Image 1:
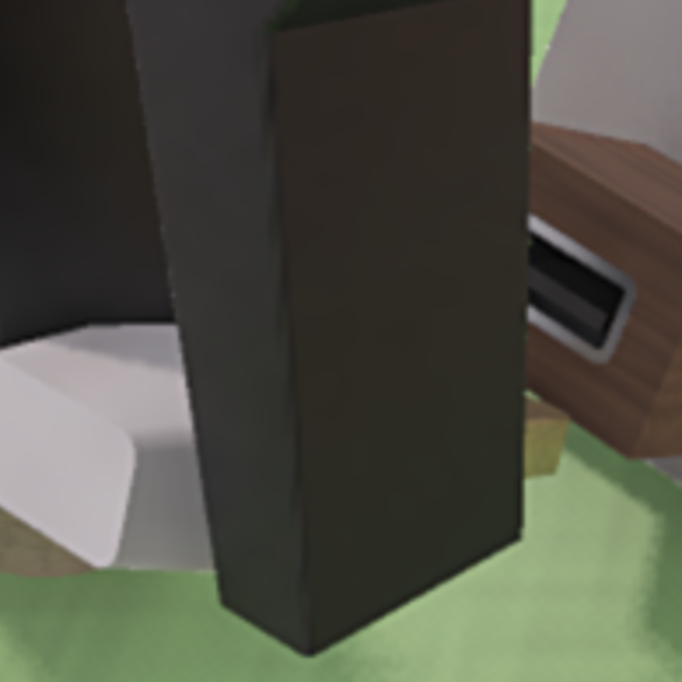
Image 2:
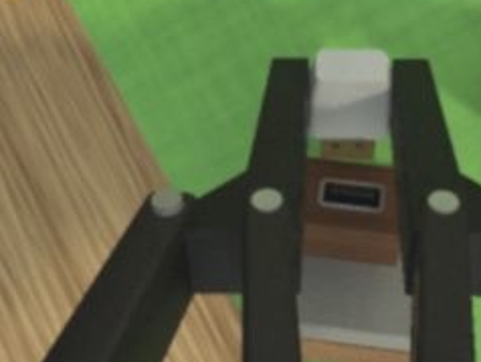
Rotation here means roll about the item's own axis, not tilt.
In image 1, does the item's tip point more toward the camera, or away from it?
Away
